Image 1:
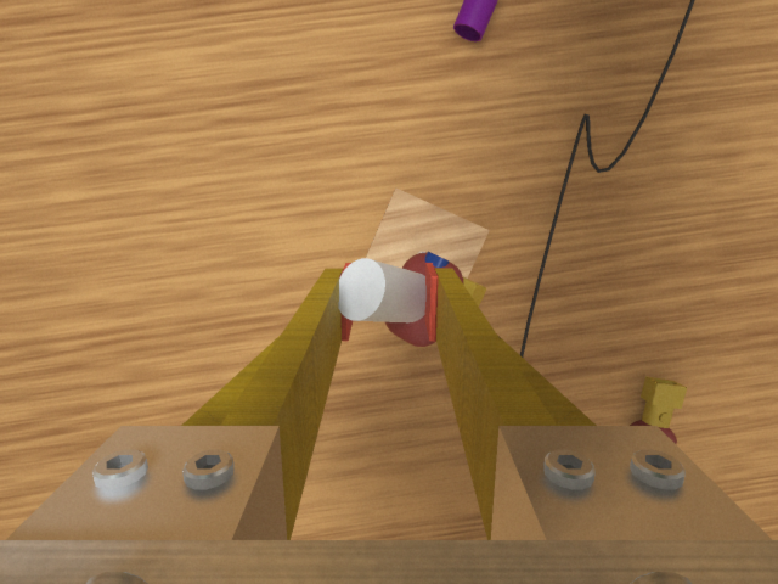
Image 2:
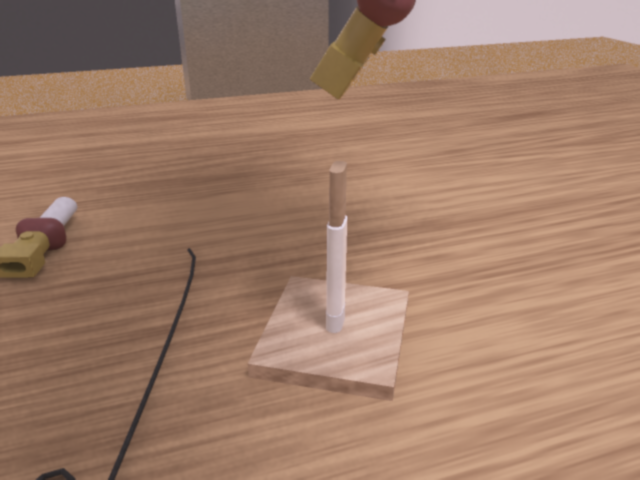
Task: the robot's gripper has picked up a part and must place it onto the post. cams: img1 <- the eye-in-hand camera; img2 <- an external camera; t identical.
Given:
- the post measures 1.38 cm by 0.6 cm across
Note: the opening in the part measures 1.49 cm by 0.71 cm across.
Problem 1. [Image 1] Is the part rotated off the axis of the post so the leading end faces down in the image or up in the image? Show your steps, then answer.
Leading end at [460, 305]
50 mm back along its center line: [410, 297]
If it were straight, that would be at [494, 335]
The difference has a component of 33.5 px up in the image
At about 3.22 px/mm, that's 33.5 / 3.22 = 10.4 mm
Its back end leans asin(10.4 / 50) = 12° that way, so its leading end points down in the image
Answer: down
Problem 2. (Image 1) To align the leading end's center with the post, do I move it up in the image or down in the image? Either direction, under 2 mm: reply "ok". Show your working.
Leading end at [460, 305], post at [440, 278]
Gap along the axis ≈ 33.7 mm
Pushed straight on, it lands at [445, 292]
Its miss has a component of 14.5 px down in the image
Scale that way ≈ 2.08 px/mm
Offset = 14.5 / 2.08 = 7.0 mm
Answer: up
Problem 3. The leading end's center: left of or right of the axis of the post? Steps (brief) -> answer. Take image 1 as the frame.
Leading end at [460, 305], post at [440, 278]
Gap along the axis ≈ 33.7 mm
Pushed straight on, it lands at [445, 292]
Its miss has a component of 5.2 px right
Scale that way ≈ 2.08 px/mm
Offset = 5.2 / 2.08 = 2.5 mm
Answer: right
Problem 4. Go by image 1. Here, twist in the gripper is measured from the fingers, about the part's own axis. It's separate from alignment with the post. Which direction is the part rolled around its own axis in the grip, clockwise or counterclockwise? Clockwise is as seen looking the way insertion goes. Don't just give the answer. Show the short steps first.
Across its leading end, its midline runs from [448, 329] to [472, 280]
Square in the fingers, that would run from [460, 332] to [459, 278]
So it's rolled about 28° clockwise
Answer: clockwise
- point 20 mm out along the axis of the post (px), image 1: [448, 283]
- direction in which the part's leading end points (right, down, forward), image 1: [0.44, 0.07, 0.89]
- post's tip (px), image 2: [338, 166]
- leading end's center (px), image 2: [330, 83]
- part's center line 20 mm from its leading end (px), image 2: [357, 41]
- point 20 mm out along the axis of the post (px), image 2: [339, 121]
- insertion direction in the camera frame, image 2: [0.00, 0.87, 0.49]
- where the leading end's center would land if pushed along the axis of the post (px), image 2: [329, 161]
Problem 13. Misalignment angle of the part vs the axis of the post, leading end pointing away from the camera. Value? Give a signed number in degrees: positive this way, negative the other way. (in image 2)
7
